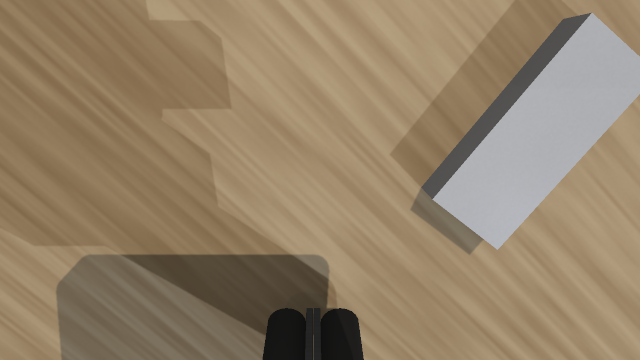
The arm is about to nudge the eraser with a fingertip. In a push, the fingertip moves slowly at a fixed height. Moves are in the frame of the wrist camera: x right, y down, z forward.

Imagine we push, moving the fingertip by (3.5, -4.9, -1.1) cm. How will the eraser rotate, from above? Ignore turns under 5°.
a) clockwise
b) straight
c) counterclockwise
a
